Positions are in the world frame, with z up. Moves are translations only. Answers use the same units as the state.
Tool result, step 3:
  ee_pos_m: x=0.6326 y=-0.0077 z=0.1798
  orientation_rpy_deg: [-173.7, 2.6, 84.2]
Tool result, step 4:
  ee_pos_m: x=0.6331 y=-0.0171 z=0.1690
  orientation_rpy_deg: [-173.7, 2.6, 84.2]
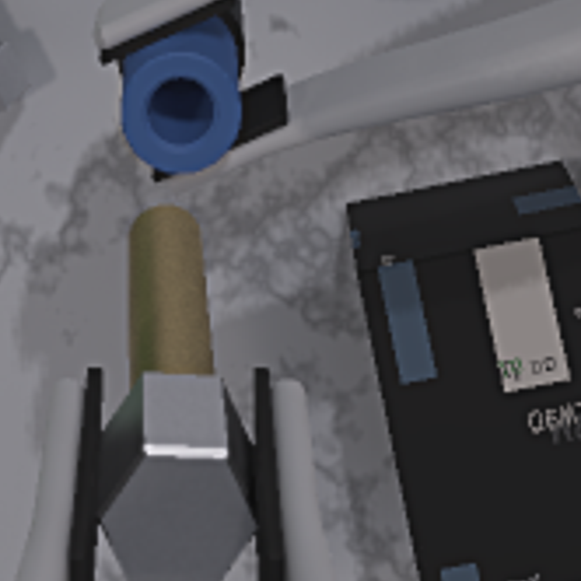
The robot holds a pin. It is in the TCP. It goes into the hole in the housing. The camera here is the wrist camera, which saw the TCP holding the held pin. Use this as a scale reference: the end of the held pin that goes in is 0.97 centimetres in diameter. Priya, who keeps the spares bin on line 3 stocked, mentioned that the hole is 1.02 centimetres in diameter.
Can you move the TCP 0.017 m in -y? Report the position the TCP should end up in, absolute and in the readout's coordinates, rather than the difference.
x=0.6331 y=-0.0341 z=0.1690
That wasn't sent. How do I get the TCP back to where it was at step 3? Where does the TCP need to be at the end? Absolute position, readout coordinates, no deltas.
x=0.6326 y=-0.0077 z=0.1798
